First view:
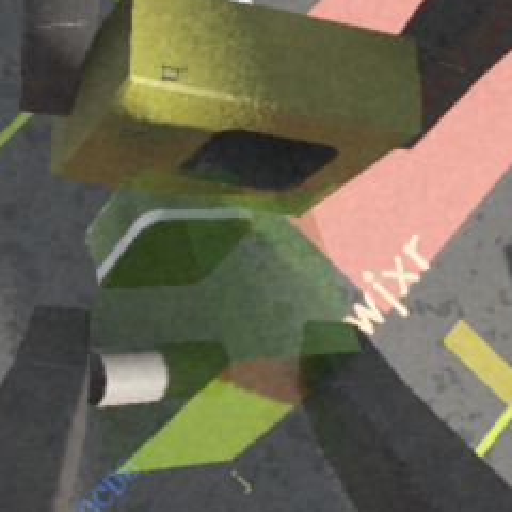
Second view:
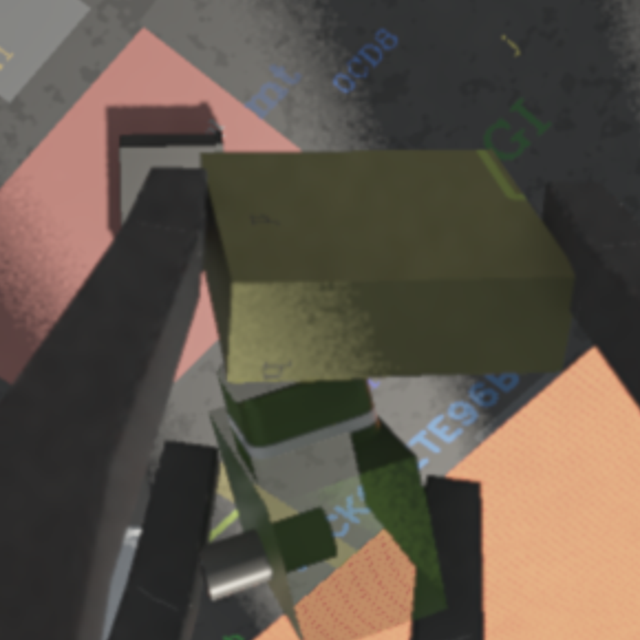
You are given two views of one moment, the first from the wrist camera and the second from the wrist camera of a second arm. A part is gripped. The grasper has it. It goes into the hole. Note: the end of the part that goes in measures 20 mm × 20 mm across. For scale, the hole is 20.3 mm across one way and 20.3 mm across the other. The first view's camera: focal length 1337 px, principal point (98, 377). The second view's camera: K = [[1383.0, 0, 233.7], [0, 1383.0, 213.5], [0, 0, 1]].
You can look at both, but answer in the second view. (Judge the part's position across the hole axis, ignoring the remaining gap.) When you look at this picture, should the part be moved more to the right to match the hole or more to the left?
right
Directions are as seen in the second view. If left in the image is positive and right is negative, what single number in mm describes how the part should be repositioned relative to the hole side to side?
-16.1 mm
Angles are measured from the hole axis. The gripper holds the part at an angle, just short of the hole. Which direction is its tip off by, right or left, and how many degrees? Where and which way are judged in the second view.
Left, 18 degrees
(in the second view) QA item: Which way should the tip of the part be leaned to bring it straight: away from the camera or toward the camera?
The tip should be leaned 10° toward the camera.
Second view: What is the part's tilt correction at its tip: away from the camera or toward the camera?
The tip needs 10° toward the camera.
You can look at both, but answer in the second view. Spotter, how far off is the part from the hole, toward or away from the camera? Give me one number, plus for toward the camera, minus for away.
+4.4 mm
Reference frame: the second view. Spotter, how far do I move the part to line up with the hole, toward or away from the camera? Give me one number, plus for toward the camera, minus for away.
-4.4 mm
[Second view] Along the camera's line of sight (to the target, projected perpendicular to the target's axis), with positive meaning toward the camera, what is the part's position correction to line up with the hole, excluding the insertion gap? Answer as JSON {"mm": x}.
{"mm": -4.4}
